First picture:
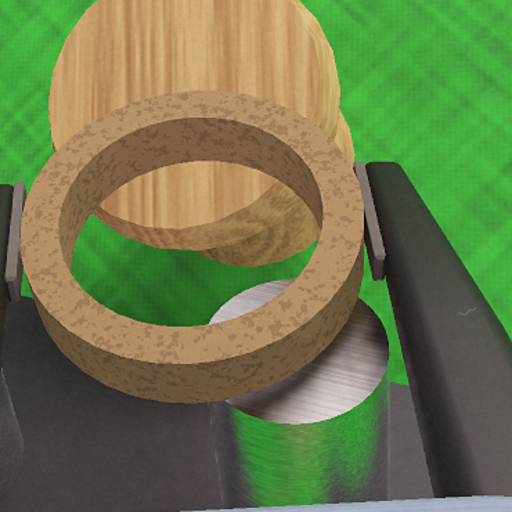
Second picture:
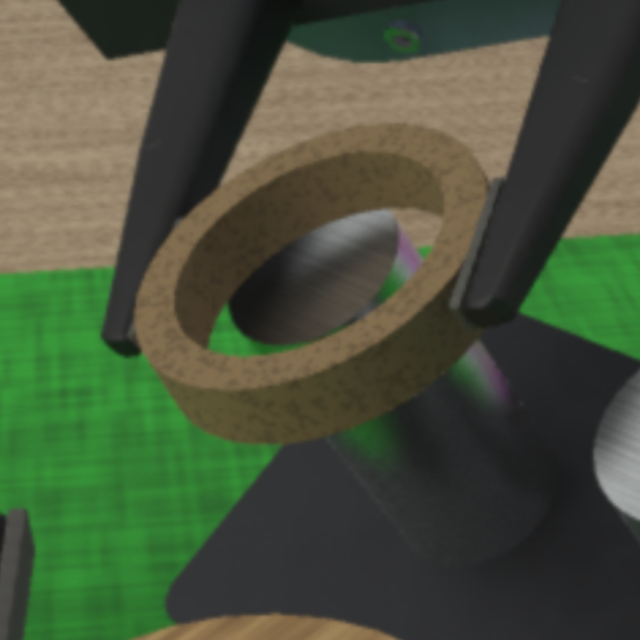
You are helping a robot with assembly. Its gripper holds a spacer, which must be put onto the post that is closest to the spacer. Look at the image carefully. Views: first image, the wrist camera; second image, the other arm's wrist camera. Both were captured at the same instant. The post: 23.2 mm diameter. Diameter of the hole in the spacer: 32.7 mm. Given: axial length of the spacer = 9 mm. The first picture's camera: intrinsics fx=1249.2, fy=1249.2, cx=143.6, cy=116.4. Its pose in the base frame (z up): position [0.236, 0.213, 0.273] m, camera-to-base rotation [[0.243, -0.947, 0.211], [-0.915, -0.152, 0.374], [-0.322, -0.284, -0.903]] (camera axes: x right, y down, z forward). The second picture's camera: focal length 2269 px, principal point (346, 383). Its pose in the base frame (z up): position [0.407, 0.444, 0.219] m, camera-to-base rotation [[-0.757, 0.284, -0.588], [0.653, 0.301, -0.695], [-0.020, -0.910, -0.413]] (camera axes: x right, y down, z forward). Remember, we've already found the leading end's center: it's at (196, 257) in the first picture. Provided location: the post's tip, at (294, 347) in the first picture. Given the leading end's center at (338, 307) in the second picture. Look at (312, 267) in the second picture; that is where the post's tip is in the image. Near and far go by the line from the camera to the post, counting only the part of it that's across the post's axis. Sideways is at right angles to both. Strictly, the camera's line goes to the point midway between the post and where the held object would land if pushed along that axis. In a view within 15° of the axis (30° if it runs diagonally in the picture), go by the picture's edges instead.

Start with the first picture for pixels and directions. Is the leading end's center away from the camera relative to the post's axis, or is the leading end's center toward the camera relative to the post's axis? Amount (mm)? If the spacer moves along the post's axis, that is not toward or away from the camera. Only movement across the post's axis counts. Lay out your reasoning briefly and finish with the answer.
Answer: The first picture: leading end at (196, 257), post at (294, 347)
The second picture: leading end at (338, 307), post at (312, 267)
Let g be the gap along the axis, d the offset away from the first picture's camera, and s the offset to the right in the first picture
s ≈ -11.0 mm
In the first picture it looks 12.0 mm out along the axis: 0.65 g + 0.76 d + 0.04 s = 12.0
In the second picture it looks -5.3 mm out along the axis: 0.77 g - 0.45 d + 0.45 s = -5.3
Solving: g = 6.1 mm, d = 11.2 mm
Final answer: away, 11.2 mm
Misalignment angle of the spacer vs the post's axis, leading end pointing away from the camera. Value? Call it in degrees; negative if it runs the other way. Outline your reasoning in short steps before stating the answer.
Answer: Leading end at (196, 257)
10 mm back along its center line: (188, 208)
If it were straight, that would be at (188, 200)
The difference has a component of 7.8 px toward the camera
At about 5.53 px/mm, that's 7.8 / 5.53 = 1.4 mm
Its rear end leans asin(1.4 / 10) = 8° that way, so its leading end points away from the camera
Final answer: 8
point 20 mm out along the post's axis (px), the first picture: (285, 230)
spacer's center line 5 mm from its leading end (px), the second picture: (320, 275)
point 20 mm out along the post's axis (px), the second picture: (231, 158)
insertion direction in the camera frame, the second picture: [0.45, 0.58, 0.68]
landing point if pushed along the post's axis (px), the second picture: (362, 339)
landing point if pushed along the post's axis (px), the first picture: (200, 290)
